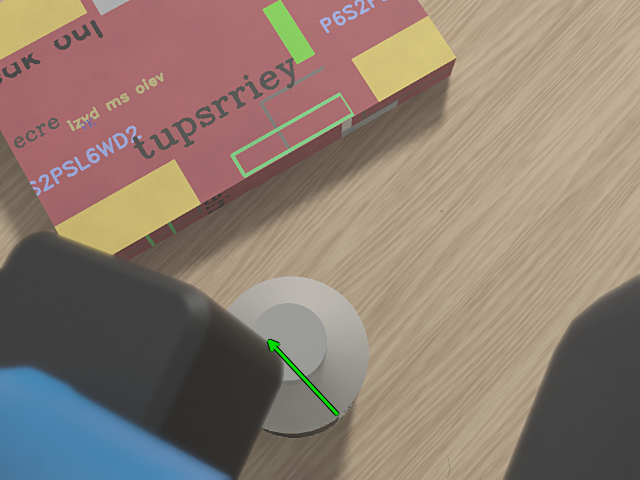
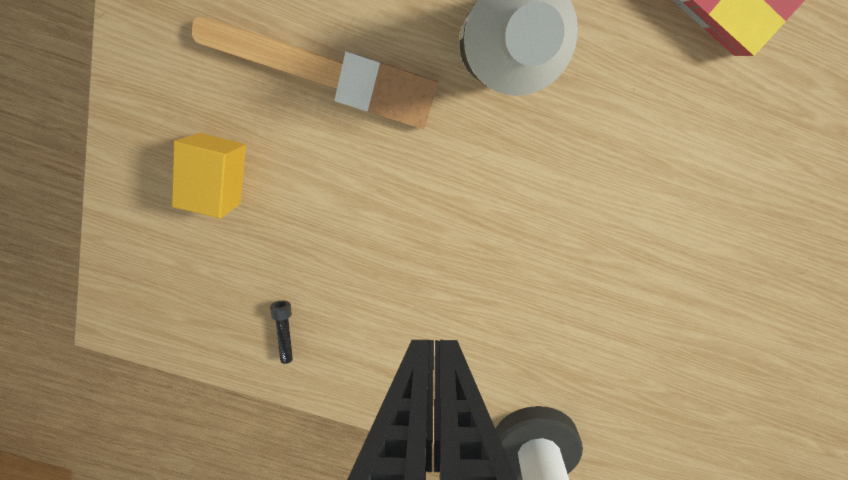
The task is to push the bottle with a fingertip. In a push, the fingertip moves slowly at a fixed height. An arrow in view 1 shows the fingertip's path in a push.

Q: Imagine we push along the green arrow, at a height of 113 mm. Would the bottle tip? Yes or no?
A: Yes

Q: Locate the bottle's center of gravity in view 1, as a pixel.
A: (293, 362)
